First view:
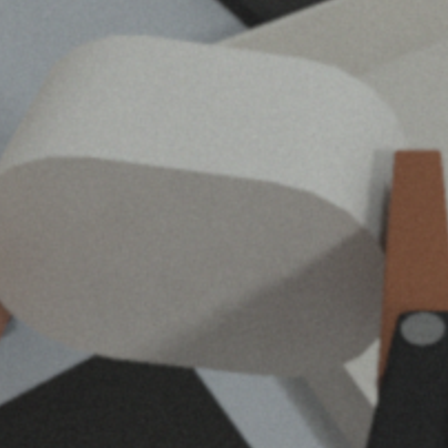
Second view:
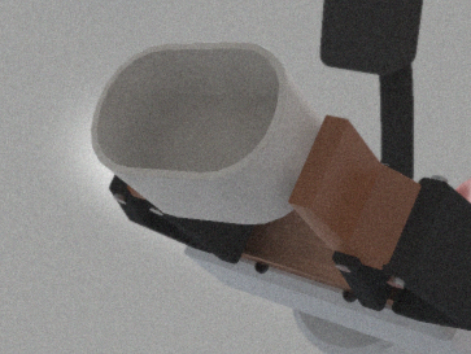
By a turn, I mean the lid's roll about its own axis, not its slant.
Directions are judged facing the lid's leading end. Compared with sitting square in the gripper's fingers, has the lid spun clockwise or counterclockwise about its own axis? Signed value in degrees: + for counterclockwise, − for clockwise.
9
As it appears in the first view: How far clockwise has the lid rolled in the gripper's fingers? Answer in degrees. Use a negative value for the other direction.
9
